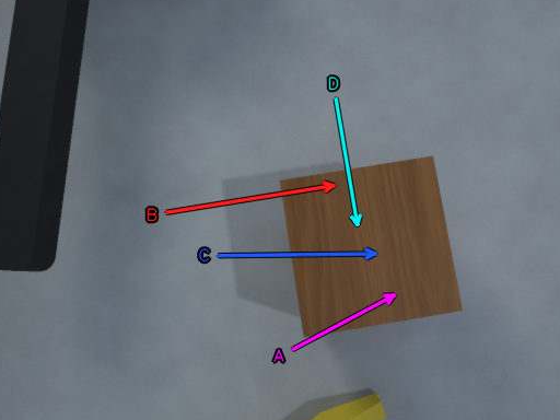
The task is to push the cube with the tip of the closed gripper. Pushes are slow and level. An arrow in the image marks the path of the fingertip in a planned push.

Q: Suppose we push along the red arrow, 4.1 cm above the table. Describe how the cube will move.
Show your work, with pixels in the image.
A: The push goes from (166, 212) to (333, 185).
In the image, it goes mostly right.
The center of mass is at (365, 250).
The push's line passes above the center of mass.
Pushing right, above the center of mass, turns it clockwise.
Answer: It slides, and turns clockwise by about 35° (seen from above).
